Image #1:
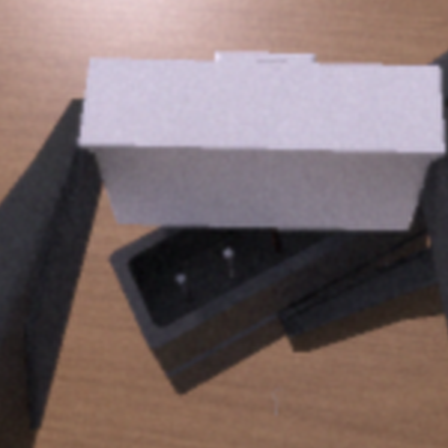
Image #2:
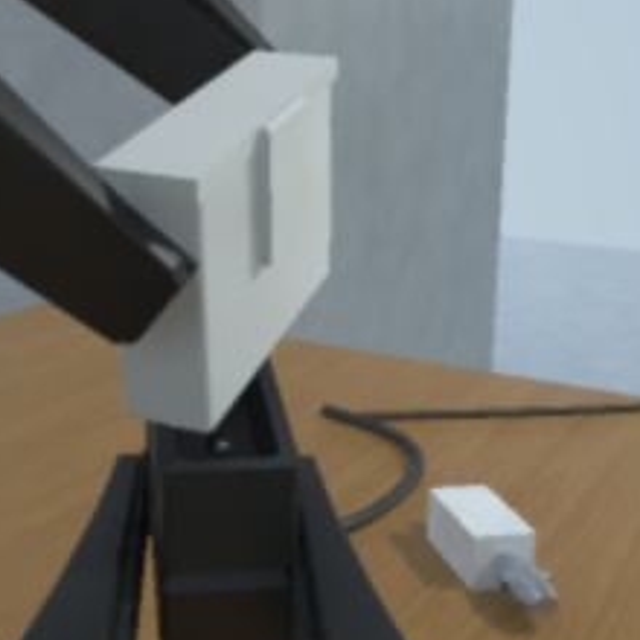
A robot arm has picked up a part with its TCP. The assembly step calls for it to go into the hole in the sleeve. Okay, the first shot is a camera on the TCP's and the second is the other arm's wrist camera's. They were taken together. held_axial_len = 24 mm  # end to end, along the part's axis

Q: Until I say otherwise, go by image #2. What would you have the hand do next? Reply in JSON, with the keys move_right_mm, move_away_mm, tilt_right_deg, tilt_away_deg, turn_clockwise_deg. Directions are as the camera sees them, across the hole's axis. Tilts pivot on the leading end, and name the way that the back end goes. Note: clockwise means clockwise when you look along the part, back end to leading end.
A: {"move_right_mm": -2.6, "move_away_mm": 0.1, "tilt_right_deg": 3, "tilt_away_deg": 4, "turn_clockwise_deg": -29}
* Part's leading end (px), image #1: [263, 191]
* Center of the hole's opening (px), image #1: [273, 223]
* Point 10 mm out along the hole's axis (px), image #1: [266, 190]
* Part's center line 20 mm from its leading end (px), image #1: [263, 120]
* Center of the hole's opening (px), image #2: [211, 367]
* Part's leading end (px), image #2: [237, 335]
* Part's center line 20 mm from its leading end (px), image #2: [231, 145]
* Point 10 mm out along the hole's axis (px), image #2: [213, 275]
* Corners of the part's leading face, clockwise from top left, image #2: [259, 259], [331, 271], [209, 436], [121, 416]
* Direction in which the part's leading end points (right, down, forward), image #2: [0.03, 0.91, 0.42]
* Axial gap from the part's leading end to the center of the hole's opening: 4 mm
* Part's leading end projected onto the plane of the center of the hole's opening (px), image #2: [237, 368]
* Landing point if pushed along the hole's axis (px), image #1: [266, 203]

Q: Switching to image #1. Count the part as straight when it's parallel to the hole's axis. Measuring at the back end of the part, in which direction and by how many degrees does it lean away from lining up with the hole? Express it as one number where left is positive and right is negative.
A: -4°

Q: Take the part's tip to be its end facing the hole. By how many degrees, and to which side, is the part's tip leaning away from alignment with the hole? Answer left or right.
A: 4 degrees, left
